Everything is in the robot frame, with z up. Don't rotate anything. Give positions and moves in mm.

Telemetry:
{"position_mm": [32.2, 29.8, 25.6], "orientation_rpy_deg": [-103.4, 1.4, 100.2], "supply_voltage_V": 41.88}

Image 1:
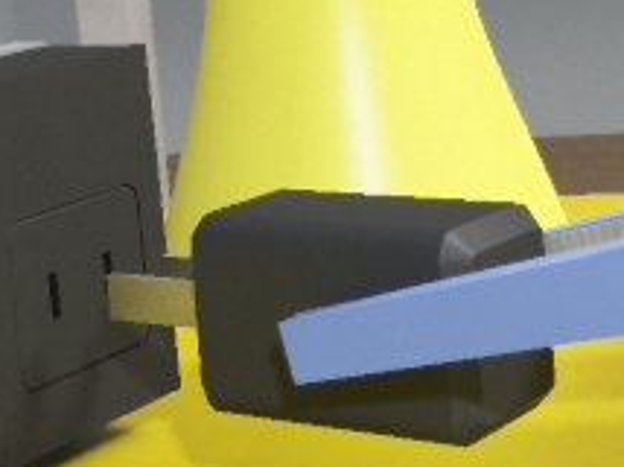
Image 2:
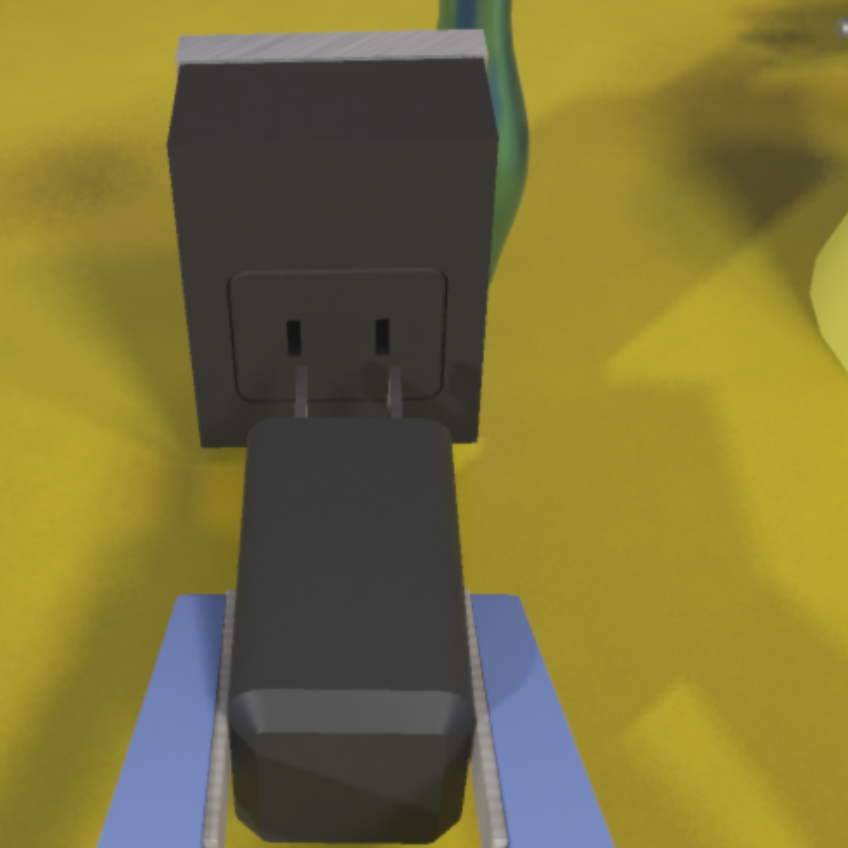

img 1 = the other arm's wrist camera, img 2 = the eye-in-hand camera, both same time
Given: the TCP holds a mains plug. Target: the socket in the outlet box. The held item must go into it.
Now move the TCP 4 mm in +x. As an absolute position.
[36.2, 29.8, 25.6]
